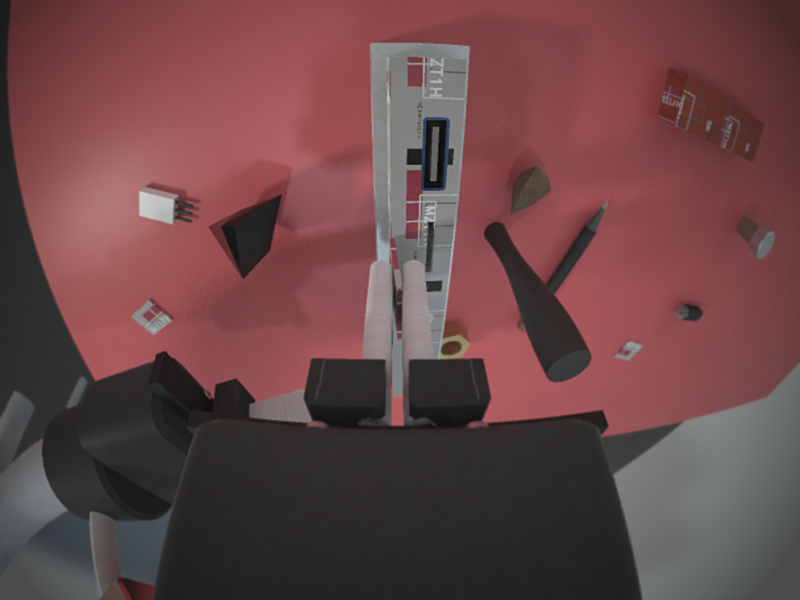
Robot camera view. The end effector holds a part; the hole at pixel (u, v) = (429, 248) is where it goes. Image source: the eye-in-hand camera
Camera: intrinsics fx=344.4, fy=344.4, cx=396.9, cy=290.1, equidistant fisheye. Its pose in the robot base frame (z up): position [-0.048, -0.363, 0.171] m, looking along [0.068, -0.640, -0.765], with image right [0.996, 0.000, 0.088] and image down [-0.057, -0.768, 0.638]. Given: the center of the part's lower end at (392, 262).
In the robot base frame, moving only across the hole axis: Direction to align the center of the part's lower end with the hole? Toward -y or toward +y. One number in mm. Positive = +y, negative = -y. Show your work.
Move to the right ≈ 16.4 mm, along [0.98, 0.20, 0.00]
Move further from the camera ≈ -2.7 mm, along [0.20, -0.98, 0.00]
y: 16.4 × 0.2 + -2.7 × -0.98 = 5.9 mm
Final answer: 5.9
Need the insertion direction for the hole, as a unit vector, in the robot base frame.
[0.00, 0.00, -1.00]
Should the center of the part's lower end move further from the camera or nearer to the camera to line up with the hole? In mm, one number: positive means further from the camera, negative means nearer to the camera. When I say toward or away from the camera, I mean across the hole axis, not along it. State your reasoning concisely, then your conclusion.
Leading end at (392, 262), hole at (429, 248)
Gap along the axis ≈ 0.2 mm
Pushed straight in, it lands at (392, 262)
Its miss has a component of 5.5 px further from the camera
Scale that way ≈ 1.99 px/mm
Offset = 5.5 / 1.99 = 2.8 mm
Final answer: -2.8
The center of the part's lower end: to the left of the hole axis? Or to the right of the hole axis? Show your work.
Leading end at (392, 262), hole at (429, 248)
Gap along the axis ≈ 0.2 mm
Pushed straight in, it lands at (392, 262)
Its miss has a component of 39.7 px to the left
Scale that way ≈ 2.42 px/mm
Offset = 39.7 / 2.42 = 16.4 mm
Final answer: left
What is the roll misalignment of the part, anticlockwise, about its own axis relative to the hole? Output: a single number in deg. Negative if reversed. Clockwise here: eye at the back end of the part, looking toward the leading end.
0
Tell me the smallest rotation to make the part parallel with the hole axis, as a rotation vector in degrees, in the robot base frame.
[0, 0, 0]
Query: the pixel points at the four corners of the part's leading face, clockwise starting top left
(389, 238), (394, 237), (394, 285), (390, 285)
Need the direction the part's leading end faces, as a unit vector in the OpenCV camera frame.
[-0.09, -0.64, 0.77]
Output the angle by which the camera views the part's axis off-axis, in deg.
35 degrees
